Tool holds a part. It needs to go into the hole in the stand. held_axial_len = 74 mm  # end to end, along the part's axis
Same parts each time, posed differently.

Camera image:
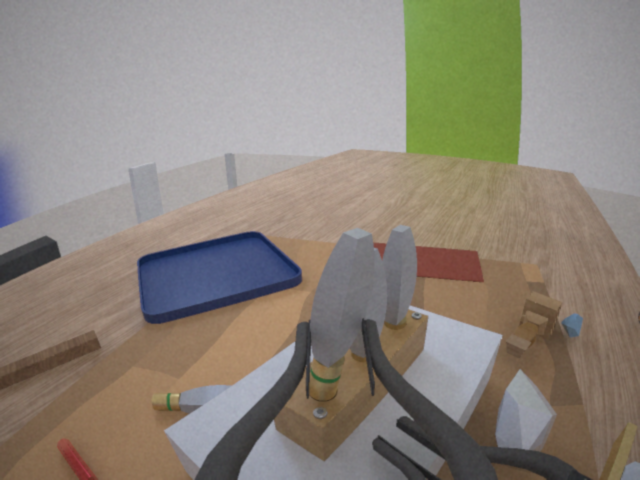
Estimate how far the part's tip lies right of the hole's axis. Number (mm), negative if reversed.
-0.9
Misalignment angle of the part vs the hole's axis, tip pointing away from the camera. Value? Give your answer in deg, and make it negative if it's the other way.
0.9
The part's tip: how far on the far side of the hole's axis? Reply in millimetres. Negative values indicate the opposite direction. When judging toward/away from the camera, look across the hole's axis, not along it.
-3.4
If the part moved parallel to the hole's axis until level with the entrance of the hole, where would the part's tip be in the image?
[321, 396]

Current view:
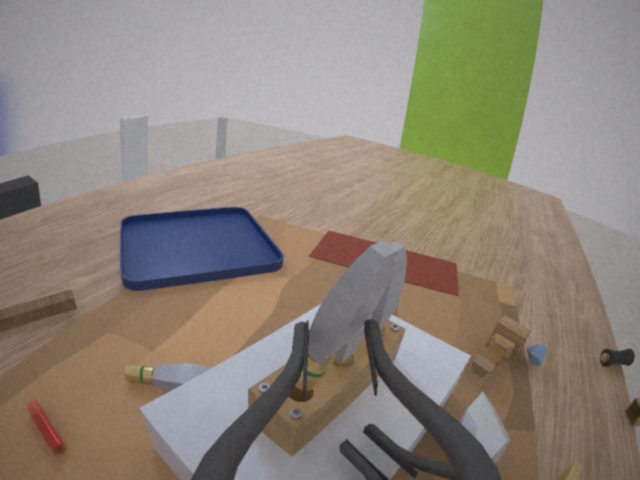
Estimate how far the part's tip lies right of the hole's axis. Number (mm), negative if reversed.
0.5
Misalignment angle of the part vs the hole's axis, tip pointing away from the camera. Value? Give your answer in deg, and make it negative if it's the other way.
4.3
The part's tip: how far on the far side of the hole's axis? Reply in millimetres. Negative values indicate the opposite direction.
-3.0
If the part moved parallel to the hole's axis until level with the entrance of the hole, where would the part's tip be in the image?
[300, 396]

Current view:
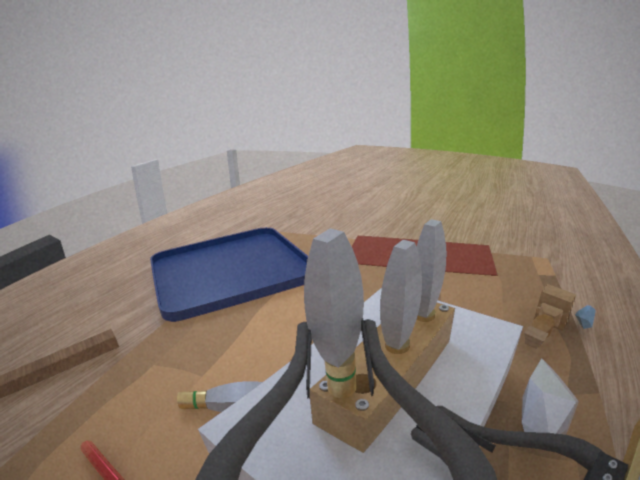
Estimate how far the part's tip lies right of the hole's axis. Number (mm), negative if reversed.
-9.1
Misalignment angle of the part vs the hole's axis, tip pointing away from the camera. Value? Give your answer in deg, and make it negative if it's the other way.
3.3
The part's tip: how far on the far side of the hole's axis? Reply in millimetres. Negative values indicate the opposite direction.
-5.5
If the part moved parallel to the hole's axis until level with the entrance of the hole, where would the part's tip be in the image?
[342, 392]

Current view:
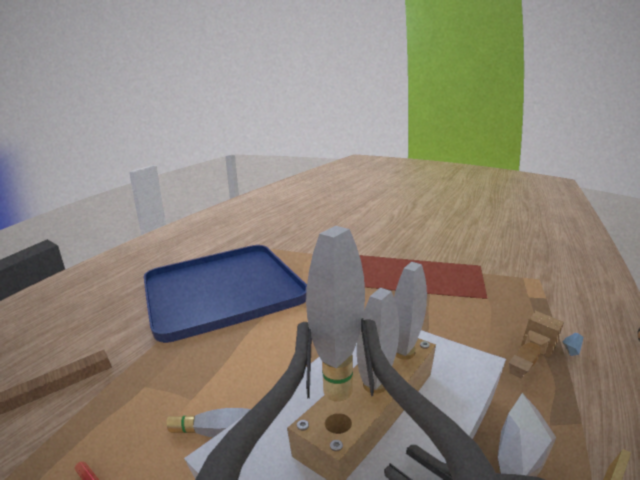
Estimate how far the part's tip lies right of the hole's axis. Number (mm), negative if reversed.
0.0
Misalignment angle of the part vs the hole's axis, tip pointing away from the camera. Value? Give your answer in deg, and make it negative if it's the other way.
0.0
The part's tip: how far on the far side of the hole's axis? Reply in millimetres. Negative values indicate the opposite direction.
0.0
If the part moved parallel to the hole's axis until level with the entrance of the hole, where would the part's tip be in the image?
[338, 423]

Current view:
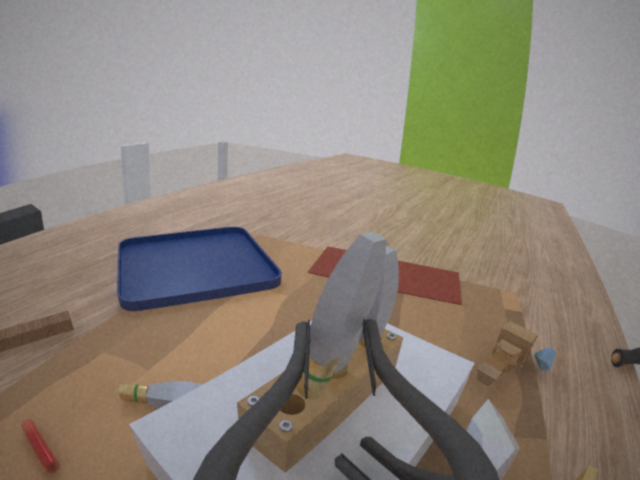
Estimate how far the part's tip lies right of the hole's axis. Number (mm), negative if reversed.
7.7
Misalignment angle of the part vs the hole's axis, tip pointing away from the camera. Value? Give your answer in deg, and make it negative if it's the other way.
0.0
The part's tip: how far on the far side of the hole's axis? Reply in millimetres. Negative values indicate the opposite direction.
0.6
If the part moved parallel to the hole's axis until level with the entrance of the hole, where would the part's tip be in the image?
[308, 404]

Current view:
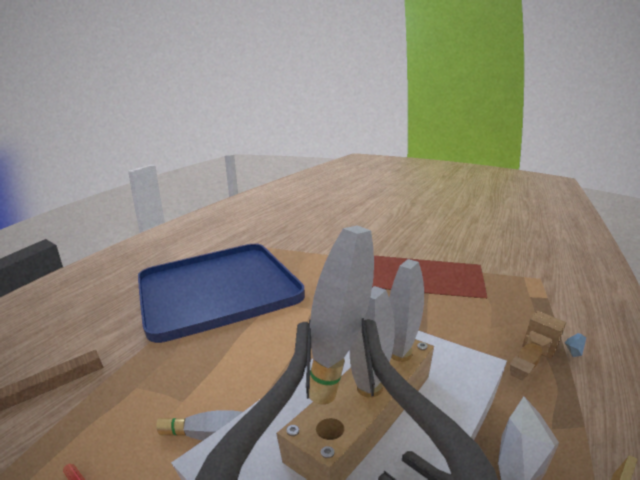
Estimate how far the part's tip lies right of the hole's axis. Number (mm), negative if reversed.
-3.3
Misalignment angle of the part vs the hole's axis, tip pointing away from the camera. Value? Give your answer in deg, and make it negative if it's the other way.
-4.1
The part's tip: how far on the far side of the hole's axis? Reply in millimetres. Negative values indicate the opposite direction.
4.7
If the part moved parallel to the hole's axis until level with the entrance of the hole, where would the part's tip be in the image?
[322, 421]

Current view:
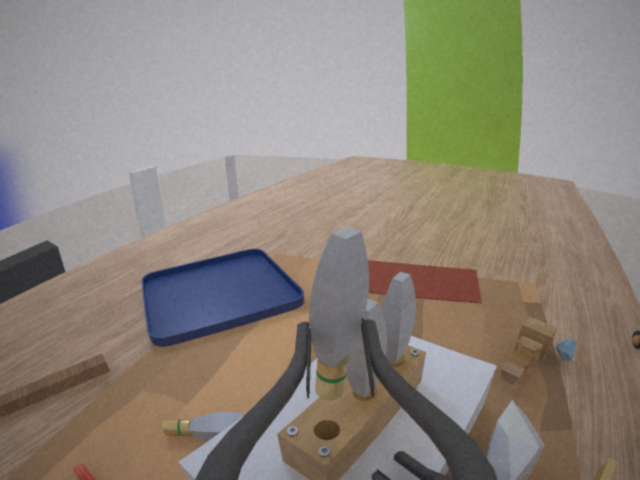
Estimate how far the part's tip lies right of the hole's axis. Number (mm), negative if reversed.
1.8
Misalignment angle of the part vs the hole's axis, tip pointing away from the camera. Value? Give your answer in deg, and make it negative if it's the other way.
1.4
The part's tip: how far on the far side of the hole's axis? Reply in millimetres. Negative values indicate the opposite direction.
-0.1
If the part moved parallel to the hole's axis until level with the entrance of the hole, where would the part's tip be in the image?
[330, 429]

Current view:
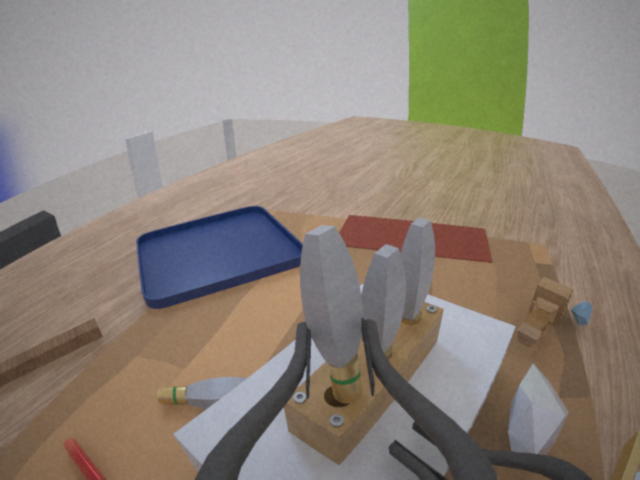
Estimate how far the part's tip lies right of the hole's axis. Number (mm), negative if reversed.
4.2
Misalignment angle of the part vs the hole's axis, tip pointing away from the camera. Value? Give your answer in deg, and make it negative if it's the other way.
-8.5
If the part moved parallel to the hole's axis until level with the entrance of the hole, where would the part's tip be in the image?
[348, 395]
